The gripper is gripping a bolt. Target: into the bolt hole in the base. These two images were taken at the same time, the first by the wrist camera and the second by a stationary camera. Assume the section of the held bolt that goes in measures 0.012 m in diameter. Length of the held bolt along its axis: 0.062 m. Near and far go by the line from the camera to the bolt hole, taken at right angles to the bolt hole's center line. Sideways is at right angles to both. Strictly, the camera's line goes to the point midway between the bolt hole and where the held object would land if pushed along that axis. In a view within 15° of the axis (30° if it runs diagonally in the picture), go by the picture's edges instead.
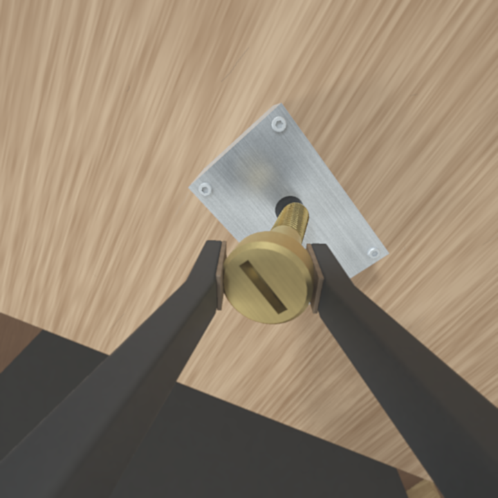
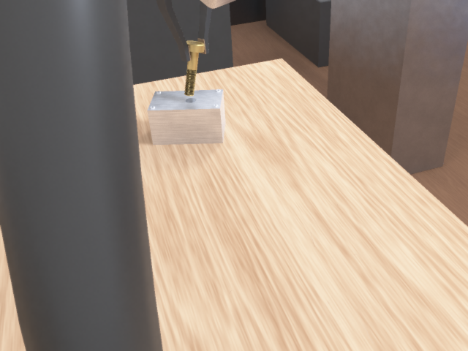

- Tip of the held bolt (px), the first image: (295, 215)

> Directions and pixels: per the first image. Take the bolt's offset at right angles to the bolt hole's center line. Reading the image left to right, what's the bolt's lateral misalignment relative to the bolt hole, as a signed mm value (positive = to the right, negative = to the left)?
+1.5 mm
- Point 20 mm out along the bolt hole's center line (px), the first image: (295, 225)

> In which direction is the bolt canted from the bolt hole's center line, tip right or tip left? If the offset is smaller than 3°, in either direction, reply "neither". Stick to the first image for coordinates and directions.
Right

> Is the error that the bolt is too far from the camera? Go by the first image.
Yes

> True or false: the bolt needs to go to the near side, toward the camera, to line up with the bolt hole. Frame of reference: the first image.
True
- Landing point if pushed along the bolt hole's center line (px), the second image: (189, 100)
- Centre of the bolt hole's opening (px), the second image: (190, 100)
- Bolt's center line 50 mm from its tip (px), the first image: (272, 266)
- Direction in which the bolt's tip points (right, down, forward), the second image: [-0.15, 0.91, 0.40]
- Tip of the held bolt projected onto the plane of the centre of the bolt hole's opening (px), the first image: (293, 210)
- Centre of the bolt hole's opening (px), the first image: (289, 209)
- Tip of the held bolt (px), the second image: (189, 94)
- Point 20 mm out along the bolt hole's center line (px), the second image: (188, 84)
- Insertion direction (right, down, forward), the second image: [0.06, 0.83, 0.55]

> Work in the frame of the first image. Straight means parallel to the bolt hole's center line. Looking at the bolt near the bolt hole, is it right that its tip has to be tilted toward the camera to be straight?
Yes

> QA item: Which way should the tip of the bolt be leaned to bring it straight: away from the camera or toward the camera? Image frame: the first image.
The tip should be leaned 8° toward the camera.
